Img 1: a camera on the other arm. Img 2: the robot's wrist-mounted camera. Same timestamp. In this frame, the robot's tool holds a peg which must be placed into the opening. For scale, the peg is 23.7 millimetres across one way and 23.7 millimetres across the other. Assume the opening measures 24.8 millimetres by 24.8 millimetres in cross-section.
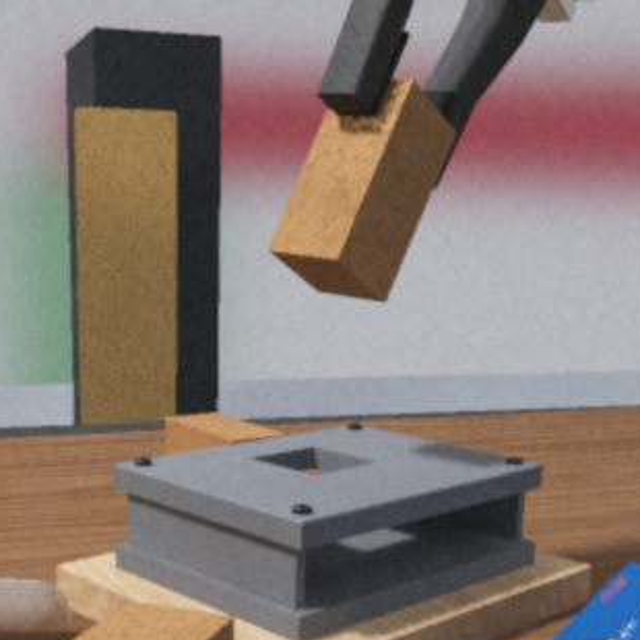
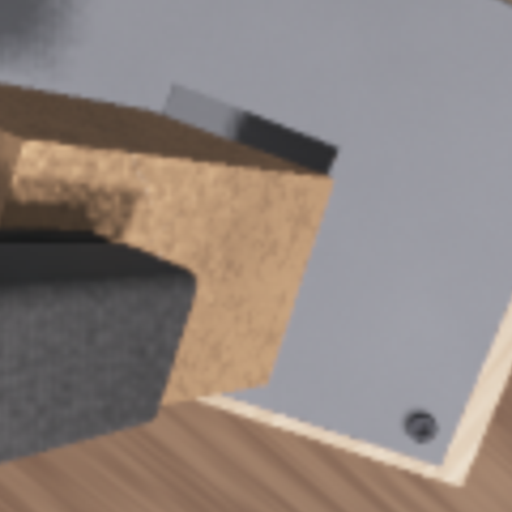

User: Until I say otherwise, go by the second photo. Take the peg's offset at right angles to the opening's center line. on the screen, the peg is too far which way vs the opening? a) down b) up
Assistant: b
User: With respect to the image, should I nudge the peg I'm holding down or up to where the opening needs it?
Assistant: down
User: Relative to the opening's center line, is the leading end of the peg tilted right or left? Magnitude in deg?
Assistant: Right, 26.1°
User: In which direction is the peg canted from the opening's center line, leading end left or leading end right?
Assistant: Right
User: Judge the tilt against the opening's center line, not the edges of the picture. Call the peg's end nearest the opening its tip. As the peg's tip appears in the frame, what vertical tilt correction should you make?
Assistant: Tip tilted up
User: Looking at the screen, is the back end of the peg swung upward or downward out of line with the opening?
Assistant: upward
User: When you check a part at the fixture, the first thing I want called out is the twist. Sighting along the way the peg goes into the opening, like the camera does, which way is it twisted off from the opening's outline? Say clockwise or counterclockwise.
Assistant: counterclockwise
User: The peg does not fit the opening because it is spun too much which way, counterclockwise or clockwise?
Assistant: counterclockwise
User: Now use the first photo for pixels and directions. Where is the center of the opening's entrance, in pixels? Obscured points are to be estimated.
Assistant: (313, 460)
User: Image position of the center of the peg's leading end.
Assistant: (327, 276)
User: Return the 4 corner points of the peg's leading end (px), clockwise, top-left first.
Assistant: (267, 250), (337, 259), (385, 302), (317, 292)
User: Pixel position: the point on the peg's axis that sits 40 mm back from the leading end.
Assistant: (385, 138)
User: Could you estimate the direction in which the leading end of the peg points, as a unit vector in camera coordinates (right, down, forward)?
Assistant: [-0.38, 0.92, -0.09]
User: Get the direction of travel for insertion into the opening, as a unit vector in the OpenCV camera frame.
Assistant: [-0.02, 0.97, 0.26]
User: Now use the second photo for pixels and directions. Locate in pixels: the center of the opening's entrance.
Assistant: (227, 194)
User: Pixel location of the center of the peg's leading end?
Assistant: (208, 245)
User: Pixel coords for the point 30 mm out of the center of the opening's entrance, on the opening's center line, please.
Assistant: (212, 234)
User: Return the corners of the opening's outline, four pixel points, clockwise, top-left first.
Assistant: (173, 82), (339, 147), (278, 301), (112, 242)
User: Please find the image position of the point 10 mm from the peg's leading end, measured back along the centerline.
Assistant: (156, 245)
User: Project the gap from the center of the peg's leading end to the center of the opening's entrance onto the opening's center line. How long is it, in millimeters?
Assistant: 49.1 mm
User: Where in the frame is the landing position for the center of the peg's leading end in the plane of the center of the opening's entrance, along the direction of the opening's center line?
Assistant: (234, 178)
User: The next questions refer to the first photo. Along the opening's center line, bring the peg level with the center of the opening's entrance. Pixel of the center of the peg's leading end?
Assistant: (320, 462)
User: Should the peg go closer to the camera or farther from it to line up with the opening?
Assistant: Farther
